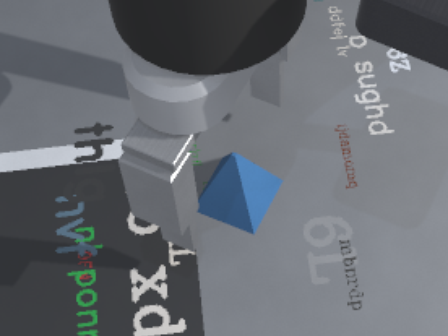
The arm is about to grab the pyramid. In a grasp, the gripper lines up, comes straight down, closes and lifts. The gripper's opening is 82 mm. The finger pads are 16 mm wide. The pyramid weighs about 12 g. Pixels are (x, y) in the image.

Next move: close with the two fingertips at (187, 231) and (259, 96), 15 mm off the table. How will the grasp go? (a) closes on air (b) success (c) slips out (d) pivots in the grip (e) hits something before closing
b
